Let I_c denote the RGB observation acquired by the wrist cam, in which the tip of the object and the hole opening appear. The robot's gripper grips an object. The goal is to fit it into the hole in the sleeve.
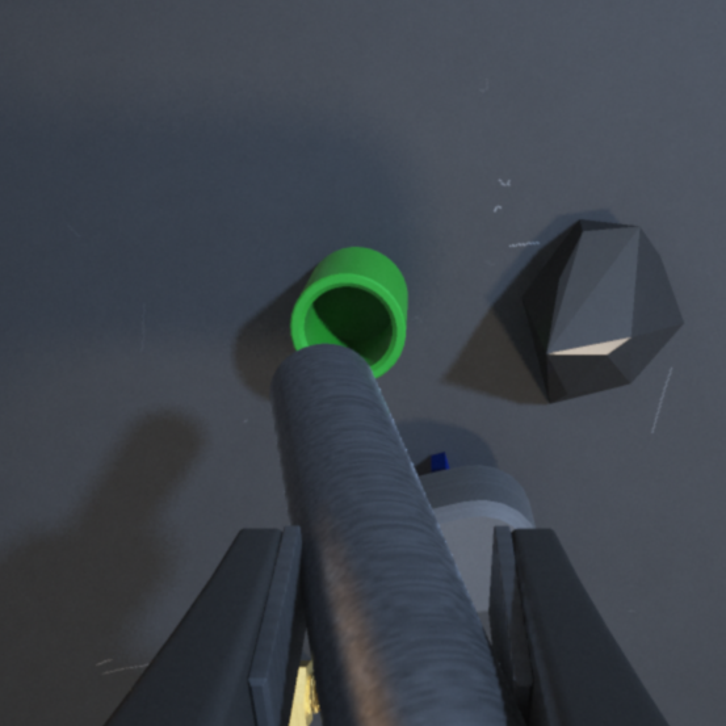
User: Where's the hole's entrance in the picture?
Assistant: x=347, y=331

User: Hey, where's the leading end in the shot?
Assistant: x=322, y=389

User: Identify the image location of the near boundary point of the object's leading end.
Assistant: x=335, y=348

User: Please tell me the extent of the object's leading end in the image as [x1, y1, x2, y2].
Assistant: [275, 347, 368, 430]

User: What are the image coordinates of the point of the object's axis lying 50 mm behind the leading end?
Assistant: x=377, y=578

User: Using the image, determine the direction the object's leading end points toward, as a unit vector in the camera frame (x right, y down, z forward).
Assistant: [-0.24, -0.49, 0.84]

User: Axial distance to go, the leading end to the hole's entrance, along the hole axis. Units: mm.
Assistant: 42.5 mm

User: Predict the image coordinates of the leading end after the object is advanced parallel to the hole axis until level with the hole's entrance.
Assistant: x=345, y=318

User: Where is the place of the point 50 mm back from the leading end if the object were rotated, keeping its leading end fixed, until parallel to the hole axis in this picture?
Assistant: x=270, y=555

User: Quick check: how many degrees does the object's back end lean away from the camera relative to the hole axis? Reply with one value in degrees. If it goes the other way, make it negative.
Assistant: 0

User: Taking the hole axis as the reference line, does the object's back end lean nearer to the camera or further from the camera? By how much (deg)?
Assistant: 0°

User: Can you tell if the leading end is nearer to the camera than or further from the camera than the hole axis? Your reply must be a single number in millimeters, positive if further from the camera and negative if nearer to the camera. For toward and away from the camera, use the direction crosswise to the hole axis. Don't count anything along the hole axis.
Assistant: -2.7

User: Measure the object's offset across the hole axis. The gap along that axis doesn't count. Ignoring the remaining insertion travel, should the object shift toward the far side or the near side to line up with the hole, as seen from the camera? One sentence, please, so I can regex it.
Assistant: It should shift toward the far side.

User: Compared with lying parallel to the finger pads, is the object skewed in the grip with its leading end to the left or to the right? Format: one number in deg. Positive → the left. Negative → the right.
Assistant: 14
